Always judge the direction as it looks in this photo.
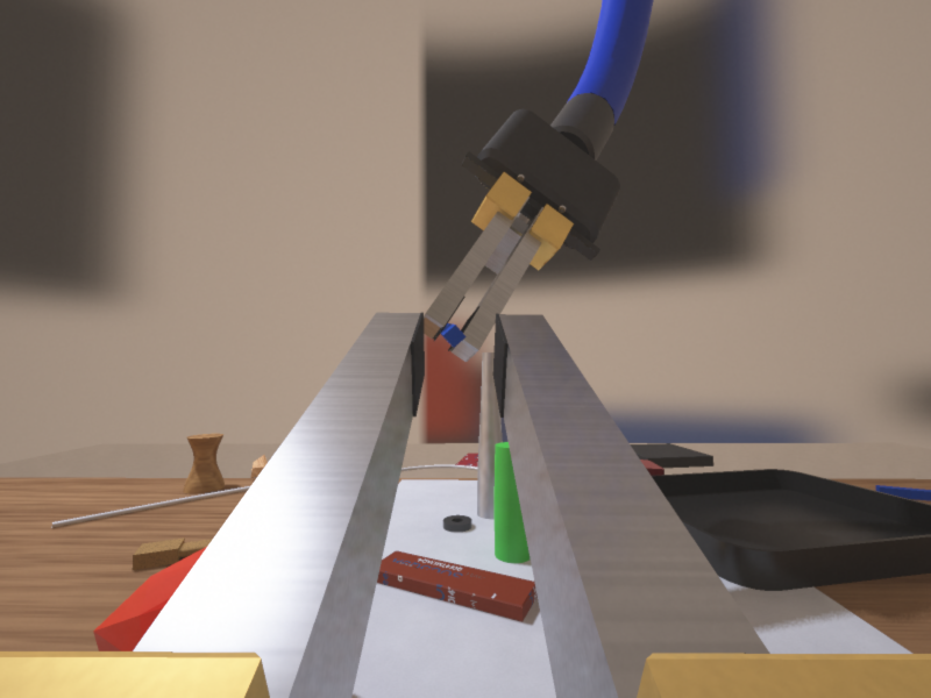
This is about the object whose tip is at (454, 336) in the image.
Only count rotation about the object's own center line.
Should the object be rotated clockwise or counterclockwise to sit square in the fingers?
counterclockwise

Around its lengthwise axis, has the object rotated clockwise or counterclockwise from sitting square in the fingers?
clockwise

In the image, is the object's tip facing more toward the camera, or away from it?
toward
